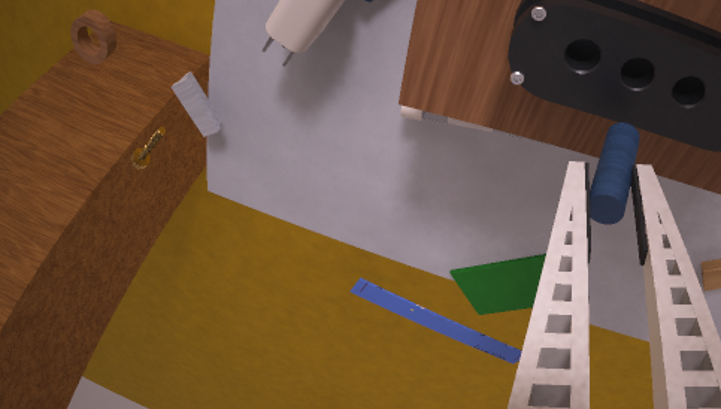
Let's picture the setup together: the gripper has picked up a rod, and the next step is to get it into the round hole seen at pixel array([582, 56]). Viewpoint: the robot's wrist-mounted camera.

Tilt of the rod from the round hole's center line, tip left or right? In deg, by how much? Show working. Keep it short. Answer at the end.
Tip at (623, 136)
30 mm back along its center line: (607, 200)
If it were straight, that would be at (631, 203)
The difference has a component of 23.8 px left
At about 3.77 px/mm, that's 23.8 / 3.77 = 6.3 mm
Its rear end leans asin(6.3 / 30) = 12° that way, so its tip points right
So: right, 12°

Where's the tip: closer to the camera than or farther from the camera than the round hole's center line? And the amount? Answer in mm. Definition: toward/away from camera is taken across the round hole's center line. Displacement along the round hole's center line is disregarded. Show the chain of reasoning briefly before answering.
Tip at (623, 136), round hole at (582, 56)
Gap along the axis ≈ 10.8 mm
Pushed straight in, it lands at (620, 117)
Its miss has a component of 63.7 px farther from the camera
Scale that way ≈ 2.75 px/mm
Offset = 63.7 / 2.75 = 23.2 mm
So: farther, 23.2 mm

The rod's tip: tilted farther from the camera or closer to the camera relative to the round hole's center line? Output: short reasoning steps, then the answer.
Tip at (623, 136)
30 mm back along its center line: (607, 200)
If it were straight, that would be at (631, 203)
The difference has a component of 3.9 px closer to the camera
At about 2.76 px/mm, that's 3.9 / 2.76 = 1.4 mm
Its rear end leans asin(1.4 / 30) = 3° that way, so its tip points farther from the camera
So: farther

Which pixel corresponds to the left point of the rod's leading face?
(606, 136)

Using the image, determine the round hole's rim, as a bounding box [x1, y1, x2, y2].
[565, 41, 600, 72]

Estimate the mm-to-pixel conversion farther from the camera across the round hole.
2.9
